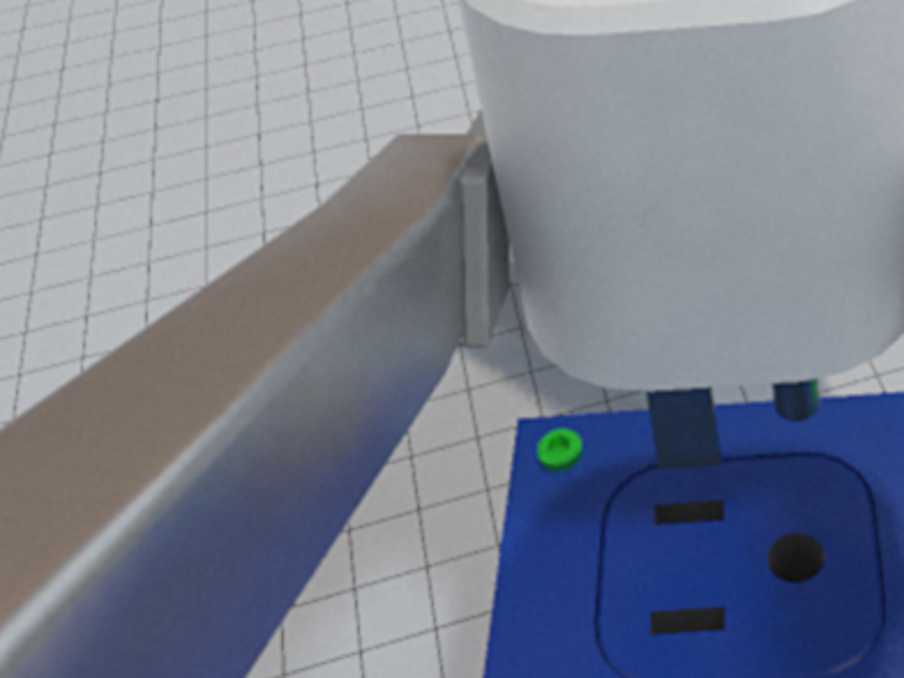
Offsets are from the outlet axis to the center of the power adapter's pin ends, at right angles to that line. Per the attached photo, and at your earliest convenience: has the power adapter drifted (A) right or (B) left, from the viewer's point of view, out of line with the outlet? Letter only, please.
A
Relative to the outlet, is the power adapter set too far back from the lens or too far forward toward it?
Too far back from the lens, 9 mm.
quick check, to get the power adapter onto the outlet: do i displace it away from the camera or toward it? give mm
toward the camera, 9 mm
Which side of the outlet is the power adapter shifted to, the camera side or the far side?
The far side, 9 mm.
